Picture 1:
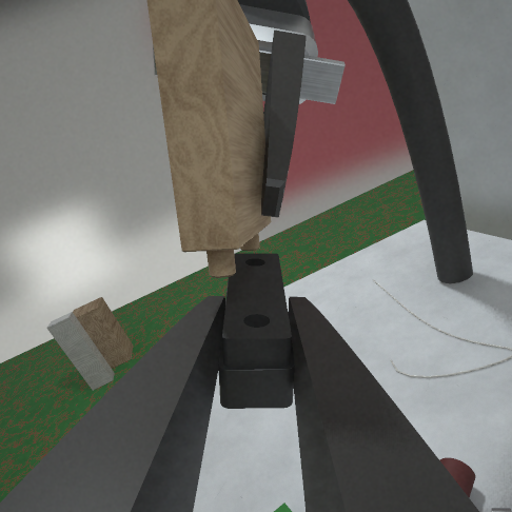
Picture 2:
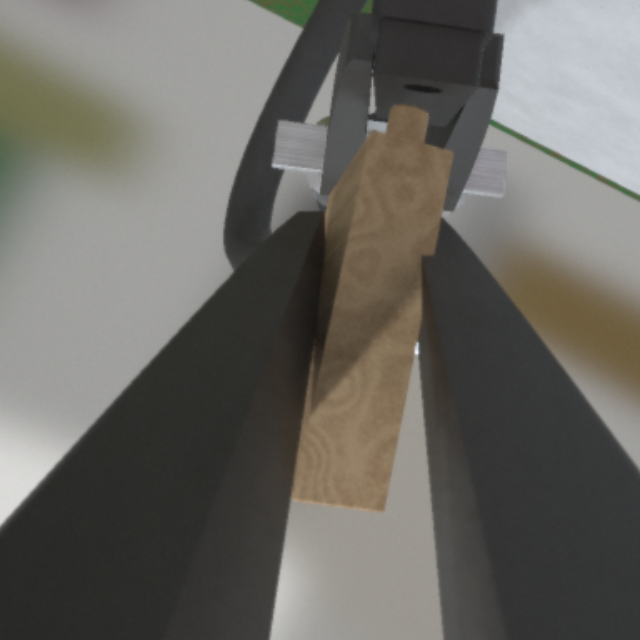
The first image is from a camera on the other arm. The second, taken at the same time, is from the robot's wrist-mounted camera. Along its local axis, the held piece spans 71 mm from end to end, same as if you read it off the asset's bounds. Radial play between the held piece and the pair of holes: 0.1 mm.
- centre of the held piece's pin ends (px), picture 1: (238, 260)
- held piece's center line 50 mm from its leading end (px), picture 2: (339, 363)
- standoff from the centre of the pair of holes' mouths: 8.8 mm

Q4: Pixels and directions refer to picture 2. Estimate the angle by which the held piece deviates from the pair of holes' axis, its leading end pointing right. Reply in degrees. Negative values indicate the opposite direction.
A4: 5

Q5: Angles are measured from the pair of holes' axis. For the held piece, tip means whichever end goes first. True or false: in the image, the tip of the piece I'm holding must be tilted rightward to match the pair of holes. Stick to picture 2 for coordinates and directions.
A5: False

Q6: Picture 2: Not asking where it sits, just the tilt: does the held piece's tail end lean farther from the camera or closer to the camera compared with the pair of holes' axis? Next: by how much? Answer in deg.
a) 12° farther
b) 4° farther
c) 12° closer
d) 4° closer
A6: c
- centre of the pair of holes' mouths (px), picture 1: (255, 287)

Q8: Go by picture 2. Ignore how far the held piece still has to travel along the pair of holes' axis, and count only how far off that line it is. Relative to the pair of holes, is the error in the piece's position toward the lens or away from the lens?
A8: Toward the lens

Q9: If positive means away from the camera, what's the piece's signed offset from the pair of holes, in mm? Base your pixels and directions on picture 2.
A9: -2.5 mm
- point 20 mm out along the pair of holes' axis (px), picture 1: (256, 230)
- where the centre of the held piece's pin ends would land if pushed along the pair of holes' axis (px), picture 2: (391, 100)
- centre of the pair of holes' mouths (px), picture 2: (416, 105)
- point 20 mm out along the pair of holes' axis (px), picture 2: (406, 193)

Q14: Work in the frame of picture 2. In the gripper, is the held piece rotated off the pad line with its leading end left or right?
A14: right

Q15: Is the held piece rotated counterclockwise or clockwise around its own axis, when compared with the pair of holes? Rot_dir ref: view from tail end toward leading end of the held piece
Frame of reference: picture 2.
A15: clockwise
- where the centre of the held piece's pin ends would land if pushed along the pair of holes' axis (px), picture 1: (239, 284)
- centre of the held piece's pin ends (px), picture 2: (386, 140)
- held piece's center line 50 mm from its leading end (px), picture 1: (222, 92)

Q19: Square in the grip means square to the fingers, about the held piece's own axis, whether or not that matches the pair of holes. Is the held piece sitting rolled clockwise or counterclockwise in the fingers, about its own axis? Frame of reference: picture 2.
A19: clockwise
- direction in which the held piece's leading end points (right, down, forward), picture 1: [0.07, 0.95, 0.31]

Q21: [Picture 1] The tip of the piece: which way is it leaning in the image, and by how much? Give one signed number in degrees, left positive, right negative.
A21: -5°

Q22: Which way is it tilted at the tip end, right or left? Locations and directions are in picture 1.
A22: right
